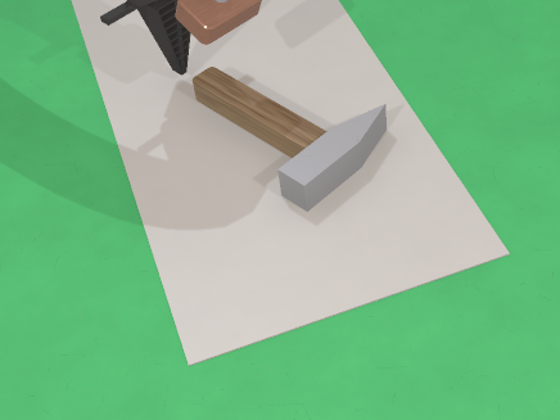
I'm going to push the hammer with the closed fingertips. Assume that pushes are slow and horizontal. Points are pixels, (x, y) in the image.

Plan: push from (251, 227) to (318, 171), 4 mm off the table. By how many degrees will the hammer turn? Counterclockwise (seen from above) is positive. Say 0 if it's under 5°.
0
